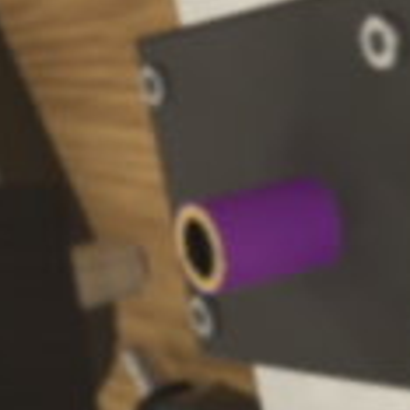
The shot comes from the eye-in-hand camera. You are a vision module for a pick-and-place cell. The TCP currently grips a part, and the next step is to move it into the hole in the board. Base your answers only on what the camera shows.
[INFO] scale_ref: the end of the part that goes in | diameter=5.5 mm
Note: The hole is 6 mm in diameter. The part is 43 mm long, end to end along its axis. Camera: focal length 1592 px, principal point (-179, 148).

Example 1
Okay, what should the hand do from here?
It's lined up and straight, so slide it straight in.
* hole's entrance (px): (199, 248)
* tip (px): (138, 263)
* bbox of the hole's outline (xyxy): [182, 217, 216, 280]
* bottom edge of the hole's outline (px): (207, 280)
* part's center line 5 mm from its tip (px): (88, 275)
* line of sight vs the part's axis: 65 degrees
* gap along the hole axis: 6 mm
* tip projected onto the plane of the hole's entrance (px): (199, 248)
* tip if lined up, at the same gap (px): (138, 263)
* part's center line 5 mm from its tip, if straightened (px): (88, 275)
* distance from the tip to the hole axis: 0 mm
